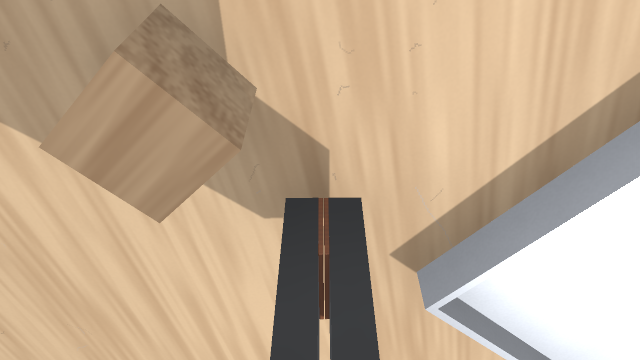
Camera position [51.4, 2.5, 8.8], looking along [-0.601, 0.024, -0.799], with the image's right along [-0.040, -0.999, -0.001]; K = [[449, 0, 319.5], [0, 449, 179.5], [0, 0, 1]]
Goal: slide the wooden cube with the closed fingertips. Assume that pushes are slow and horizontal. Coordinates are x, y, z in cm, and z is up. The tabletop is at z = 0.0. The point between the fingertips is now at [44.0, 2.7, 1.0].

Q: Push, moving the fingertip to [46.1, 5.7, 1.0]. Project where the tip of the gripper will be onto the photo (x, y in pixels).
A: [177, 161]

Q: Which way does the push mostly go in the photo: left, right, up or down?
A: left

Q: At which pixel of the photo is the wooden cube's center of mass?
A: [160, 114]

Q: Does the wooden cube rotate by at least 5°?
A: Yes
